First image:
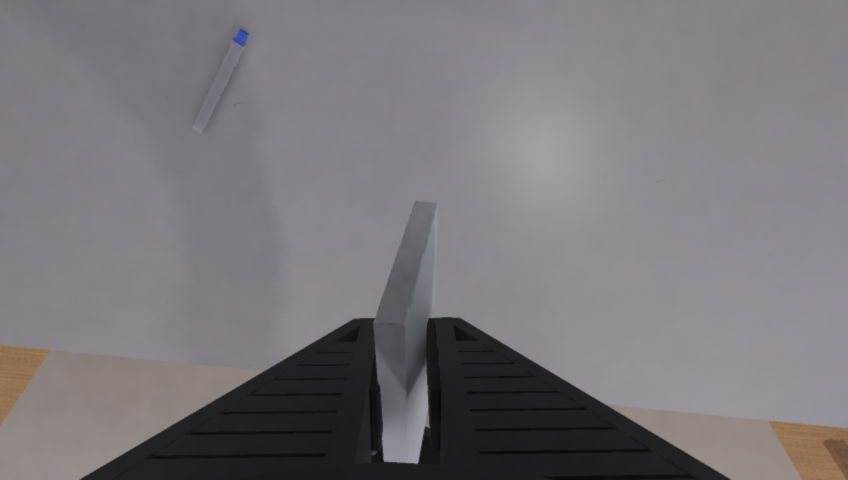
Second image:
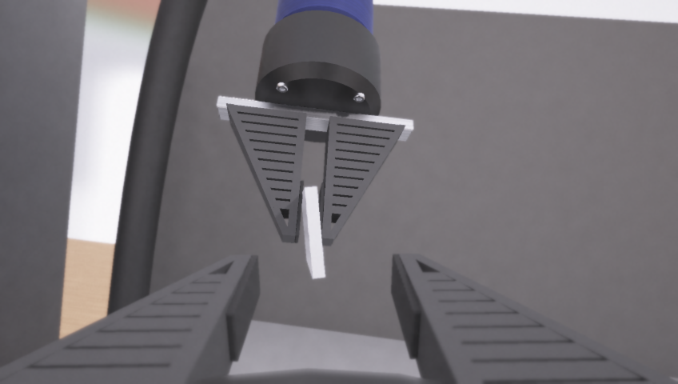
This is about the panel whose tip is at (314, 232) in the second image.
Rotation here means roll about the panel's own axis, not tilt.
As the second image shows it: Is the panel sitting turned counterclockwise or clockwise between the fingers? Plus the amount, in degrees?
counterclockwise, 11°
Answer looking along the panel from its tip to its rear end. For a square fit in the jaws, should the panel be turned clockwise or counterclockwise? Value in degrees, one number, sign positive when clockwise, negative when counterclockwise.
11
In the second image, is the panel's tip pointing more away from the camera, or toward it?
toward
